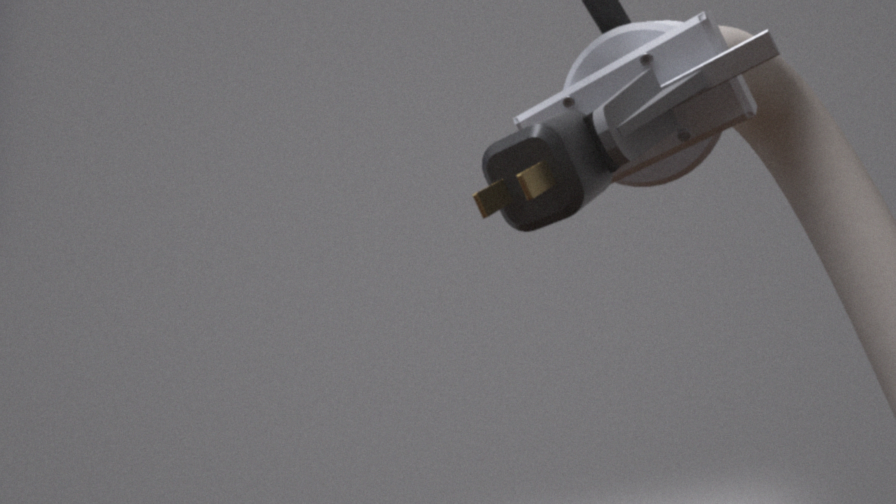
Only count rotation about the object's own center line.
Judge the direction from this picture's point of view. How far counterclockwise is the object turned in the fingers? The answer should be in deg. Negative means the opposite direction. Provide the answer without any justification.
-3.1
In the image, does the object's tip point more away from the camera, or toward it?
toward
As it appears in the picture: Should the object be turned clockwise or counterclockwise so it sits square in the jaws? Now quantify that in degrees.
counterclockwise, 3.1 degrees
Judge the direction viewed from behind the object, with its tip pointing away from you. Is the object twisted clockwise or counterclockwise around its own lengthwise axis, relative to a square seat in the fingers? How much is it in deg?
counterclockwise, 3.1 degrees
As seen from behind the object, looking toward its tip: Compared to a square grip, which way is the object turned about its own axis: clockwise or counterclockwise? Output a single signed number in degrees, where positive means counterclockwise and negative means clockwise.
3.1
